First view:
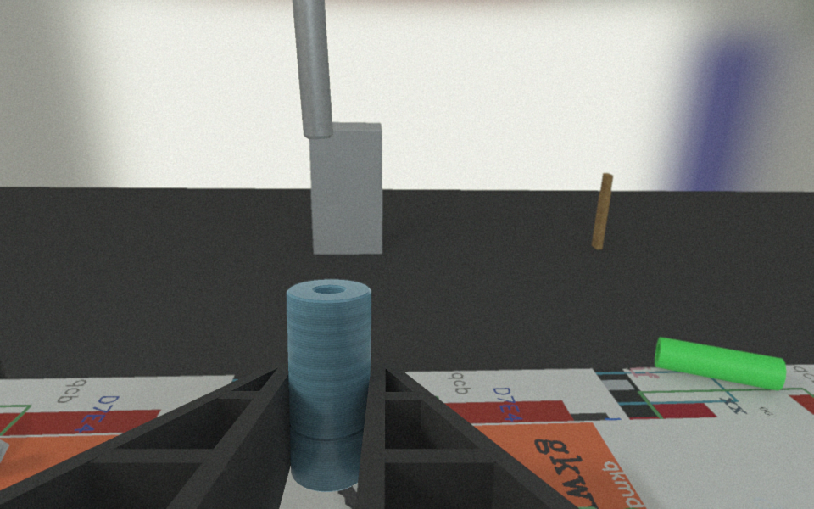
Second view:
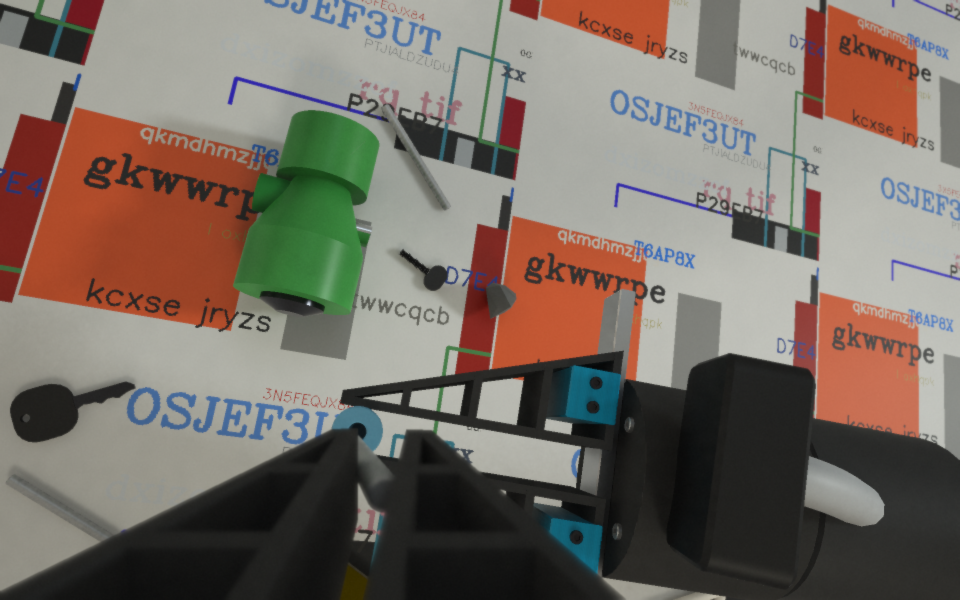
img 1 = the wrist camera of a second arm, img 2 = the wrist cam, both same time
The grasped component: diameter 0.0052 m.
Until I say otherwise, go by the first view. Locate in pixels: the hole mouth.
(329, 289)
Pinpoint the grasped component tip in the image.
(318, 138)
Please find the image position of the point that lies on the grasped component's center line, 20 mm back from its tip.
(309, 12)
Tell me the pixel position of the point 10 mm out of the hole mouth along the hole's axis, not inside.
(329, 235)
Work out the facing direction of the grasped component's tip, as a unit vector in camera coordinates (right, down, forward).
[0.02, 0.95, 0.32]
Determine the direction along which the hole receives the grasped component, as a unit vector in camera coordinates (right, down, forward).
[-0.02, 0.98, 0.19]
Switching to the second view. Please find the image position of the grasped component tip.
(349, 440)
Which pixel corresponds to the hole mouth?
(357, 431)
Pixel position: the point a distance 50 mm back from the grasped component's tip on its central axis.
(369, 470)
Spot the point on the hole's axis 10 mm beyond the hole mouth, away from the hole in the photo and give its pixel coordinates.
(355, 432)
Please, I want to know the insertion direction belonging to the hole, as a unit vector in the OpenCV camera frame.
[-0.16, 0.19, 0.97]
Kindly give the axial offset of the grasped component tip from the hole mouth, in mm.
27 mm
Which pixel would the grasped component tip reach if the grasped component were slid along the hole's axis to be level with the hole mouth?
(353, 437)
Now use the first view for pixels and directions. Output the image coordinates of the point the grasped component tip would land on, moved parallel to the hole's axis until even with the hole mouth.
(320, 288)
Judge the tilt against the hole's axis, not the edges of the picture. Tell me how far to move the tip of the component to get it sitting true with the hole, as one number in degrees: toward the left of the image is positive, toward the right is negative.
4°
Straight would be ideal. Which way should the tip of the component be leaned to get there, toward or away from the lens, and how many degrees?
Toward the lens, 7°
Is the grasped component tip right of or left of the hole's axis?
Left
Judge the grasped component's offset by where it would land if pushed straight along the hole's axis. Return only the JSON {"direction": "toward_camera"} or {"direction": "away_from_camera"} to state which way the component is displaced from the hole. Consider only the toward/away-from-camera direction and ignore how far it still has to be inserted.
{"direction": "away_from_camera"}
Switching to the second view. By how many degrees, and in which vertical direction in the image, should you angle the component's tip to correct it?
4° down
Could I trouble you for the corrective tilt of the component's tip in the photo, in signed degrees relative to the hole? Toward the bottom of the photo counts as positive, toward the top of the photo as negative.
+4°
